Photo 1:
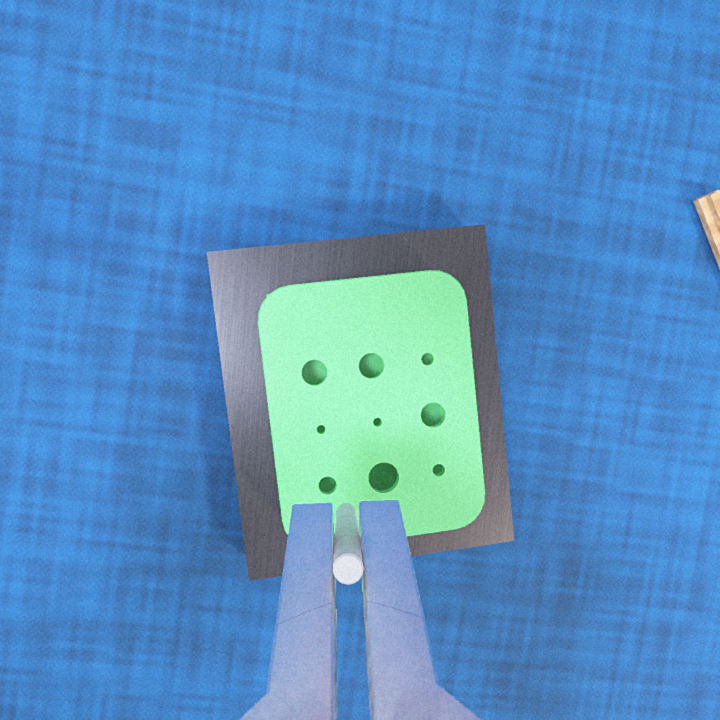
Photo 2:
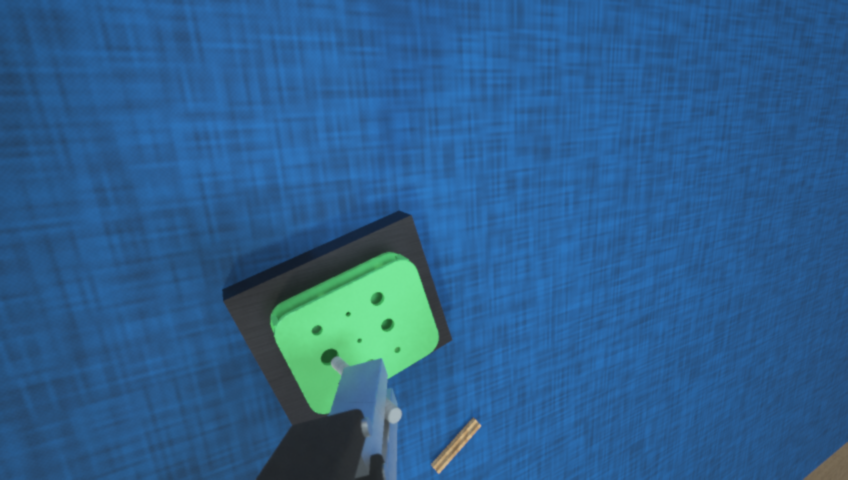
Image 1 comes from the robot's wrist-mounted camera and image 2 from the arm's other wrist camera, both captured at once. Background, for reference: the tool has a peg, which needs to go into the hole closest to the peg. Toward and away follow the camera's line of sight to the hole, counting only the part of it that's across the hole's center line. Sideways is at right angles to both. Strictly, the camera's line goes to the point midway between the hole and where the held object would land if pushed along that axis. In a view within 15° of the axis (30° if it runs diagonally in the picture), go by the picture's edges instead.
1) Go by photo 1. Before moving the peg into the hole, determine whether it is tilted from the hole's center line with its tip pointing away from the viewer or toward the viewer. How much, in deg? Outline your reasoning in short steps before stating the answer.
If it were straight, the peg would be seen about 18° from end-on
It's seen about 10° from end-on
Its tail end leans 18 - 10 = 8° toward the viewer, so its tip points away from the viewer
So: away, 8 degrees

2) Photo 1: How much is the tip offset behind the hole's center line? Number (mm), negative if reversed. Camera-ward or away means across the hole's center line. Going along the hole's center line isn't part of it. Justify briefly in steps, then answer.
Photo 1: tip at (346, 512), hole at (327, 485)
Photo 2: tip at (336, 362), hole at (317, 330)
Let g be the gap along the axis, d the offset away from photo 1's camera, and s the offset to the right in photo 1
s ≈ 2.9 mm
In photo 1 it looks 8.2 mm out along the axis: 0.27 g + 0.96 d - 0.03 s = 8.2
In photo 2 it looks 16.9 mm out along the axis: 0.46 g + 0.09 d + 0.88 s = 16.9
Solving: g = 31.2 mm, d = -0.1 mm
So: -0.1

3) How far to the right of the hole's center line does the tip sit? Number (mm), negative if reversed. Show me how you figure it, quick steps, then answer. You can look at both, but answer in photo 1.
Tip at (346, 512), hole at (327, 485)
Gap along the axis ≈ 31.4 mm
Pushed straight in, it lands at (336, 482)
Its miss has a component of 9.3 px to the right
Scale that way ≈ 3.21 px/mm
Offset = 9.3 / 3.21 = 2.9 mm
So: 2.9

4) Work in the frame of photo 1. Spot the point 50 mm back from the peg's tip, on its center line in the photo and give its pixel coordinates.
(347, 560)

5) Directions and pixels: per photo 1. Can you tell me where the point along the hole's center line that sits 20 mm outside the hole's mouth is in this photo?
(332, 504)

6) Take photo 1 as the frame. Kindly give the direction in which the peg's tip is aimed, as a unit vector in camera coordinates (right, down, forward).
[-0.02, 0.06, 1.00]

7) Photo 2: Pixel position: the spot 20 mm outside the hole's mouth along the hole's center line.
(326, 347)

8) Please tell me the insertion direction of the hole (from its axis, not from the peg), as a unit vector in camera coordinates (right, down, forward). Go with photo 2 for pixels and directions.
[-0.45, -0.21, 0.87]

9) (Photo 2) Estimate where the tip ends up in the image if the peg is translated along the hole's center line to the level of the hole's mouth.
(320, 334)

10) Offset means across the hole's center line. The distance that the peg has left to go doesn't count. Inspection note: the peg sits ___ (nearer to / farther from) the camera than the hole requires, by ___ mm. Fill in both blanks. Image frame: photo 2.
Farther from, 2.9 mm

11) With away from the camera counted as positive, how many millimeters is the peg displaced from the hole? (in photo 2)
2.9 mm

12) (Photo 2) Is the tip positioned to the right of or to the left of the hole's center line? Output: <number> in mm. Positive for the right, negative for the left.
0.4
